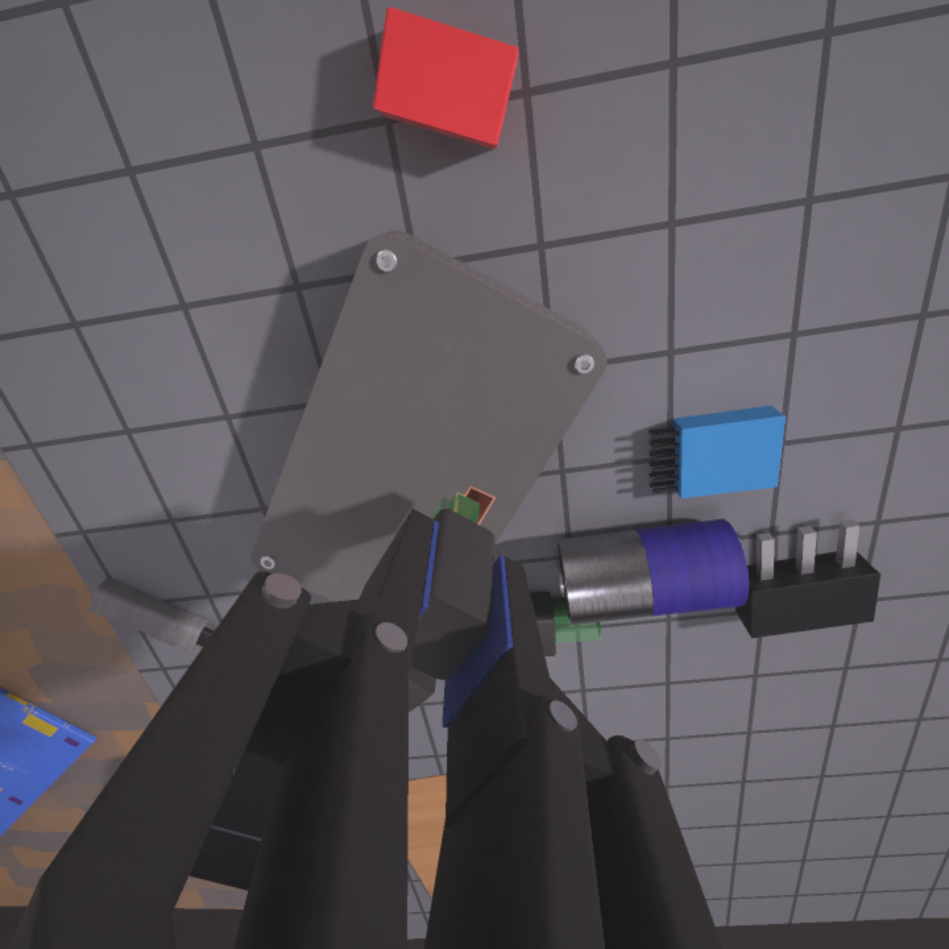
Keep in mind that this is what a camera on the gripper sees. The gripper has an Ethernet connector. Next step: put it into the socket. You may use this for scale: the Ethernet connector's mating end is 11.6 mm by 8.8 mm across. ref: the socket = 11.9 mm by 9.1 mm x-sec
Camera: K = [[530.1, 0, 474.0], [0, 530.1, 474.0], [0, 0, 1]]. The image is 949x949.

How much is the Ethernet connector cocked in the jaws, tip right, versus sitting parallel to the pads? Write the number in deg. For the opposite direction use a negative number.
1

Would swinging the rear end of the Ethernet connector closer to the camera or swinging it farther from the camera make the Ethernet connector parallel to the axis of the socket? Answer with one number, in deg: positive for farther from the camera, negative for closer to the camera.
1

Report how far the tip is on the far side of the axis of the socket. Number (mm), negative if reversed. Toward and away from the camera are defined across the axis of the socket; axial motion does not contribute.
-5.4

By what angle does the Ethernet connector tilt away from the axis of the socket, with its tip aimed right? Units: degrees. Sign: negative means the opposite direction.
1

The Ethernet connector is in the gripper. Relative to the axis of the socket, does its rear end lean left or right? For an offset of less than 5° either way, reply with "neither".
neither

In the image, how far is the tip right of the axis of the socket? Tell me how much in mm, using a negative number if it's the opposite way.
-4.1

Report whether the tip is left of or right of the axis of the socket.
left
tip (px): (456, 513)
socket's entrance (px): (472, 509)
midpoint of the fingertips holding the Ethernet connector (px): (443, 576)
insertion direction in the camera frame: [0.03, -0.46, 0.89]
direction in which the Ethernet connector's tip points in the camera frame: [0.05, -0.45, 0.89]
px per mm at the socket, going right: 3.6
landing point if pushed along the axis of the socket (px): (459, 491)
